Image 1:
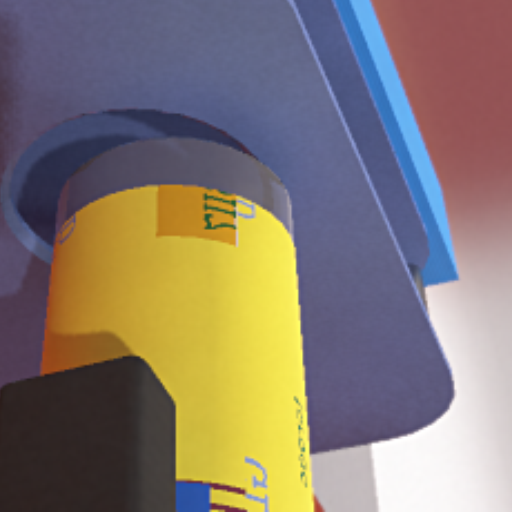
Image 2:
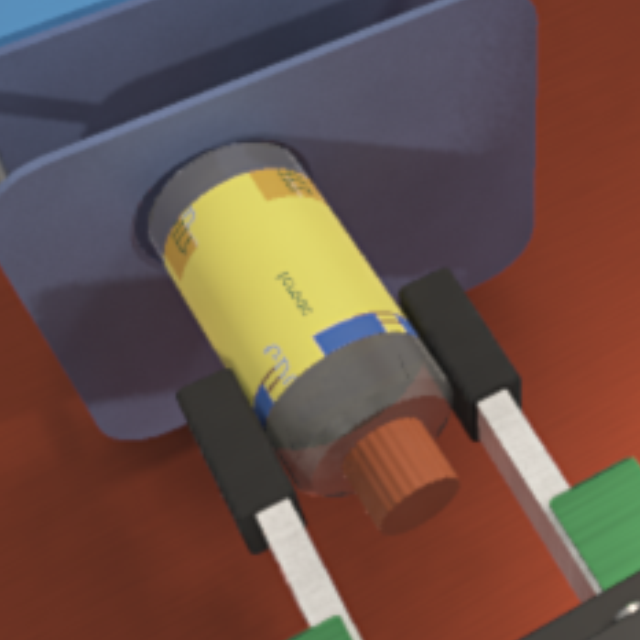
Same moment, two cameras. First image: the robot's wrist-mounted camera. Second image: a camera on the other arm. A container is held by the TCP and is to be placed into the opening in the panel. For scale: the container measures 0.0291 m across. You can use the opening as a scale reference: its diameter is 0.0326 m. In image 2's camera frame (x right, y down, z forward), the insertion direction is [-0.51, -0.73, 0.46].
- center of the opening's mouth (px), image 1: [136, 204]
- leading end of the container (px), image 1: [174, 200]
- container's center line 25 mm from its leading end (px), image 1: [172, 383]
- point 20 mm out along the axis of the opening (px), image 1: [129, 340]
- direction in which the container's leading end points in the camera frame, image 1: [0.02, -0.68, 0.73]
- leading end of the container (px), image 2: [221, 195]
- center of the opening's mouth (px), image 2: [224, 209]
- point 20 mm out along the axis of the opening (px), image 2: [268, 289]
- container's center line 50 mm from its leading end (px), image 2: [356, 406]
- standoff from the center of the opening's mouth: 0.8 mm
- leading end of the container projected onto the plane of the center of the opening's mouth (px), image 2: [219, 192]
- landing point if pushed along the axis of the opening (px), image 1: [174, 195]

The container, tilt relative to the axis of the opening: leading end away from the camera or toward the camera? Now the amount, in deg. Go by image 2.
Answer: toward, 1°

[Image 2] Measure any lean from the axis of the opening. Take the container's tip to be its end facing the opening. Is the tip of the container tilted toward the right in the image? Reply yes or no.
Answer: no

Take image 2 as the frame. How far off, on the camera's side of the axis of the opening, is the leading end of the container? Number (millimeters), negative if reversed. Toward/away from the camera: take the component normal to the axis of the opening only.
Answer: 5.2

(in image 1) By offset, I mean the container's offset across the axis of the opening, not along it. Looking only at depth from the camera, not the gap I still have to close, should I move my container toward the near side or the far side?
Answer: Toward the far side.

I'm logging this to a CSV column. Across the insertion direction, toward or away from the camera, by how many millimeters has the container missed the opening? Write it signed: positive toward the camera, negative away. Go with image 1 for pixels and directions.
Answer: 2.0
